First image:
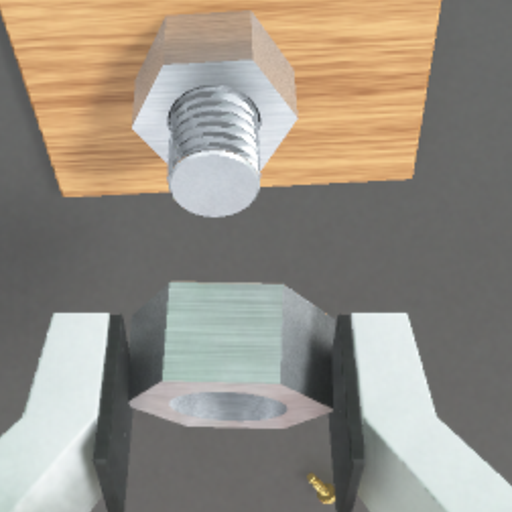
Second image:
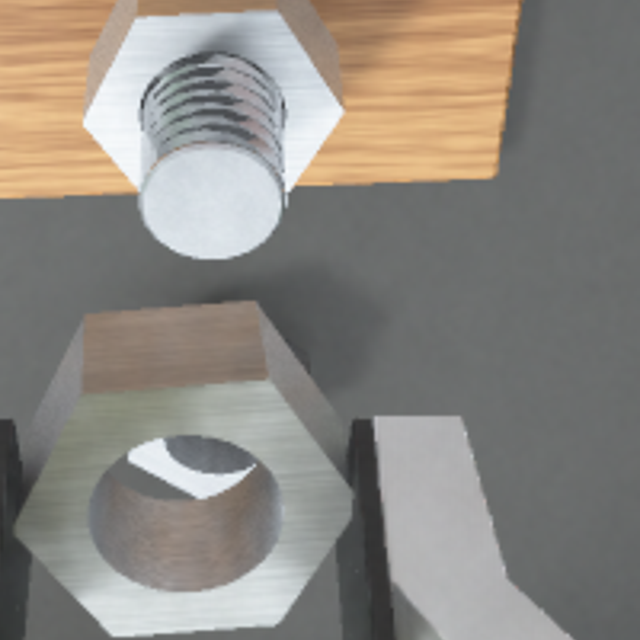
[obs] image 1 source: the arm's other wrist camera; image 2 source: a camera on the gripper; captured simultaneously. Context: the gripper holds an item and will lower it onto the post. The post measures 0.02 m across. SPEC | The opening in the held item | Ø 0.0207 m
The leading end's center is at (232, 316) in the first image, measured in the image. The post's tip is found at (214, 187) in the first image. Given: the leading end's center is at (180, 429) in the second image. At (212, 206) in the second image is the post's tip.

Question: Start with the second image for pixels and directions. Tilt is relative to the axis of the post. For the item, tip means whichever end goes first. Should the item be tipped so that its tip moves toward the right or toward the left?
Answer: Its tip should move toward the right.

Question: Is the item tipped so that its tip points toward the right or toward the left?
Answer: Its tip points toward the left.

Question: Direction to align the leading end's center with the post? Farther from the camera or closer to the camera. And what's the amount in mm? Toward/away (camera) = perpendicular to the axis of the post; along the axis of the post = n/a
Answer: Closer, 3.7 mm

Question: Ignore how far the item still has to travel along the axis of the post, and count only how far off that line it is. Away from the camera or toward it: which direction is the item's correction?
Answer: Toward the camera.

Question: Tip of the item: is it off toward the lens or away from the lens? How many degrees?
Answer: Away from the lens, 15.5°

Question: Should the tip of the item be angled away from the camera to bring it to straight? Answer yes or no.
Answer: no
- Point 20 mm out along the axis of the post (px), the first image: (214, 261)
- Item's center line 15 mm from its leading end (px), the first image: (229, 396)
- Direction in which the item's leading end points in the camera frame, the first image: [0.04, -0.95, 0.30]
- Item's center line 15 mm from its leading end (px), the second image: (185, 506)
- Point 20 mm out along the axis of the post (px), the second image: (211, 311)
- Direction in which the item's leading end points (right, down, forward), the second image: [-0.04, -0.58, 0.82]
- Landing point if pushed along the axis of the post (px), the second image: (185, 227)
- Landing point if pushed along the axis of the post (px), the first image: (230, 174)
